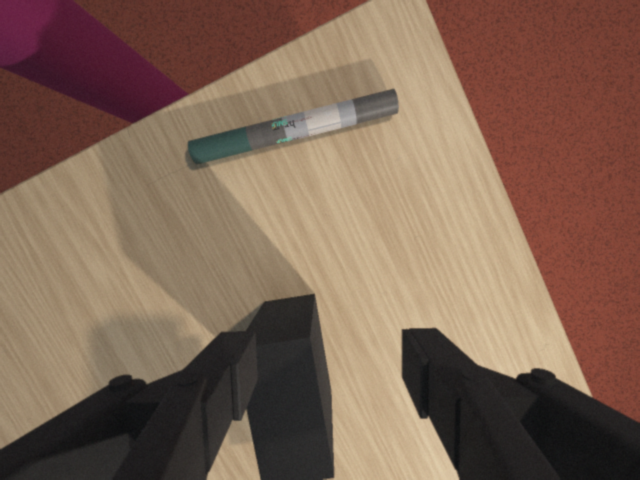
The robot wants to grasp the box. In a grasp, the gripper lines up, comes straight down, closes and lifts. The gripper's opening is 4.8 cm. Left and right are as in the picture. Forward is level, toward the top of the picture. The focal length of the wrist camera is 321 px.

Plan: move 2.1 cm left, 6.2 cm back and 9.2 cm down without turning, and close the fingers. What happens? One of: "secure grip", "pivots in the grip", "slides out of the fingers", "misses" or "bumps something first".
secure grip

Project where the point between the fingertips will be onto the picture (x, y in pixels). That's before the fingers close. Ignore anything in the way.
[293, 379]

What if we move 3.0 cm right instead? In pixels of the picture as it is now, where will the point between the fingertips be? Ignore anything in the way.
[420, 354]

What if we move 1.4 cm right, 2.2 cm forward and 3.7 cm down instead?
[359, 267]
